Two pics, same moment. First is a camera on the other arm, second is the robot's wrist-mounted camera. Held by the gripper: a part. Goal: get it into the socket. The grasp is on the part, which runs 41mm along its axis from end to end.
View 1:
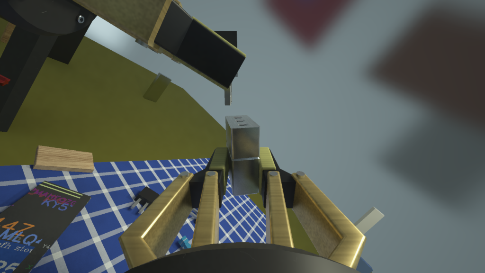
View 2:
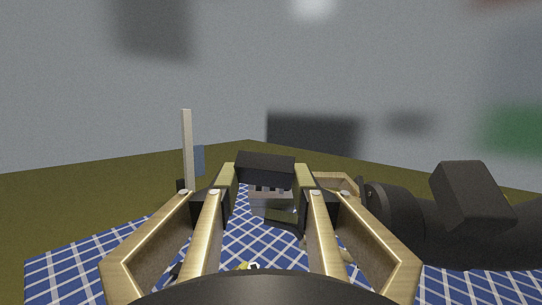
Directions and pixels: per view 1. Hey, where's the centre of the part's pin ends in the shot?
(228, 103)
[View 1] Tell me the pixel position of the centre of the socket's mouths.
(240, 120)
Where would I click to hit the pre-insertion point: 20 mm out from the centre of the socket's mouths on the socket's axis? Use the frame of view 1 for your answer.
(239, 91)
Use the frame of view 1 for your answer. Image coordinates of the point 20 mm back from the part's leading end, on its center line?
(228, 73)
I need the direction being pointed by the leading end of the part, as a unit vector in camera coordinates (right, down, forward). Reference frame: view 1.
[0.01, 0.96, 0.29]
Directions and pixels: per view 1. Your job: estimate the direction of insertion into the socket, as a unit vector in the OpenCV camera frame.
[0.01, 0.95, 0.30]
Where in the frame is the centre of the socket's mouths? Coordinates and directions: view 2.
(272, 188)
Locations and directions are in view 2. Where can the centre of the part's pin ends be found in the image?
(266, 189)
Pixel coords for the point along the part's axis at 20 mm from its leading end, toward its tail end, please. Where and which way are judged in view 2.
(265, 177)
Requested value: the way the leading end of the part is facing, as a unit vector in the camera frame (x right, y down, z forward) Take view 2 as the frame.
[0.00, 0.60, 0.80]
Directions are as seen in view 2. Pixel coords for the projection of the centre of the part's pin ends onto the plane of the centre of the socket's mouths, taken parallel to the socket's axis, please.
(266, 196)
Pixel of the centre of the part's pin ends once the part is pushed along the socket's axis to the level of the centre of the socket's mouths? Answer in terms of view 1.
(229, 119)
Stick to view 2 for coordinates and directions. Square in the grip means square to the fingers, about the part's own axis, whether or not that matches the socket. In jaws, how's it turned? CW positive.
+9°
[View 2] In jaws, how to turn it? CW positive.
-9°
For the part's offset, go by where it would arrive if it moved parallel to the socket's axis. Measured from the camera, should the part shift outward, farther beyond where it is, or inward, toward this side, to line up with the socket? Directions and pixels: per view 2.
Outward
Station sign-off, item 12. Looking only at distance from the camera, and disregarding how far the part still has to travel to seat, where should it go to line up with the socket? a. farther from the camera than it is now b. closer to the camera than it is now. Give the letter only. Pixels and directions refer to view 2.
a
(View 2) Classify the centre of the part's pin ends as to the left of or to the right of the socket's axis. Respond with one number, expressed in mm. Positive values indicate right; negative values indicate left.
-5
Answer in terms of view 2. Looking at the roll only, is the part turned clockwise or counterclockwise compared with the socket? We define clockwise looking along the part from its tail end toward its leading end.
clockwise
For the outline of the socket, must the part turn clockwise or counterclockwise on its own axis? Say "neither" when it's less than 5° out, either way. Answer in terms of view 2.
counterclockwise
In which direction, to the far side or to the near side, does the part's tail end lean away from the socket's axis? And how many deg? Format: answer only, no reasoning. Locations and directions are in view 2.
0°
